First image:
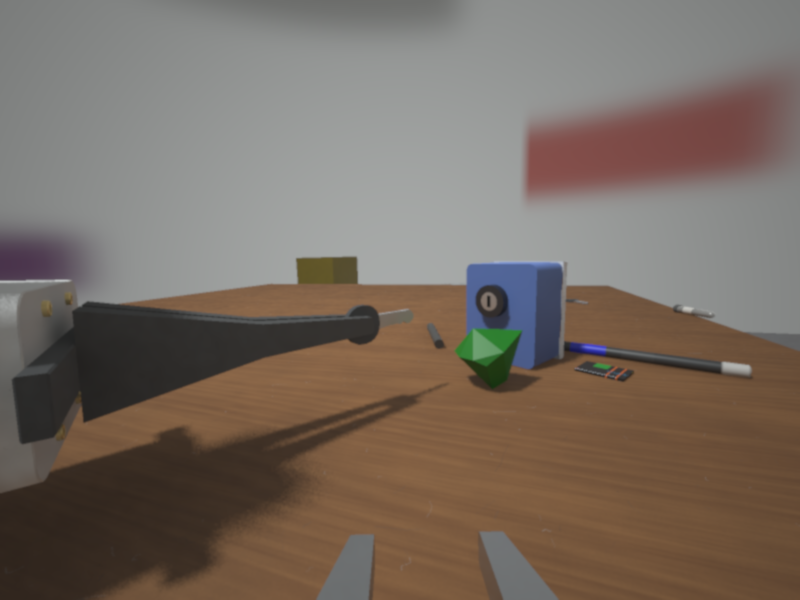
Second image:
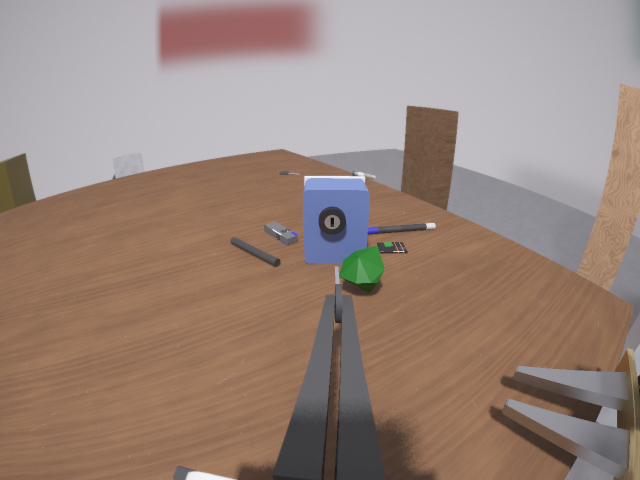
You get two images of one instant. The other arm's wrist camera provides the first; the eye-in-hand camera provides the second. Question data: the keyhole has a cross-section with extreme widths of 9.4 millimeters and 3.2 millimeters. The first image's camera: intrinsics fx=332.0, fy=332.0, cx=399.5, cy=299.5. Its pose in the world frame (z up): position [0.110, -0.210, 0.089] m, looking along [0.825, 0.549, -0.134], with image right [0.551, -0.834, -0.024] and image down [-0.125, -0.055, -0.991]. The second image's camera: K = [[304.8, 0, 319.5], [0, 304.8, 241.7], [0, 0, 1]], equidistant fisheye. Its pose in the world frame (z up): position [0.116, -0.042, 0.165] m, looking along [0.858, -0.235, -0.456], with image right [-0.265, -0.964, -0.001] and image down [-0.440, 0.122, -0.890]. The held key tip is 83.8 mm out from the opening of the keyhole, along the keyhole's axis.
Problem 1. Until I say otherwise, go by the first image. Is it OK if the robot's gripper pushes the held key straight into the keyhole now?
Yes. It's lined up and straight, so slide it straight in.
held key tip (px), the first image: (412, 315)
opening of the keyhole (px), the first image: (488, 301)
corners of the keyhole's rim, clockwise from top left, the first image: (487, 295), (490, 295), (490, 307), (487, 307)
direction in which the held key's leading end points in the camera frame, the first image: [0.76, -0.10, 0.64]
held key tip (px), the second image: (336, 269)
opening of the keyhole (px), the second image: (332, 222)
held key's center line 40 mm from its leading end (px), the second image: (338, 305)
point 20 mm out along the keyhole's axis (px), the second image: (333, 231)
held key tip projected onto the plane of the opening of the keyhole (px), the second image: (332, 222)
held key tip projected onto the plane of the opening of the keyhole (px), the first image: (489, 301)
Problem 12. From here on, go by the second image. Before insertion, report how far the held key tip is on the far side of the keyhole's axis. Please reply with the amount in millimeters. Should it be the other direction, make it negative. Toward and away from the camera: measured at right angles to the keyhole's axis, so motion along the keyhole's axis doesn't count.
-0.2
